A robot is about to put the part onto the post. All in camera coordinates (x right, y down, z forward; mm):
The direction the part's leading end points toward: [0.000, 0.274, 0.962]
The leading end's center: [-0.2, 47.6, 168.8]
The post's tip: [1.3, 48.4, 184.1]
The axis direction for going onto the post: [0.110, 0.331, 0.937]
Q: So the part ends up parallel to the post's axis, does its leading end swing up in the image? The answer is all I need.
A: no

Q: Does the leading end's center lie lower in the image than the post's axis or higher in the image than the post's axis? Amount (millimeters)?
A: lower, 4 mm

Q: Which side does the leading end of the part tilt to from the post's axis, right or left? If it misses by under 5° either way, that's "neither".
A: left
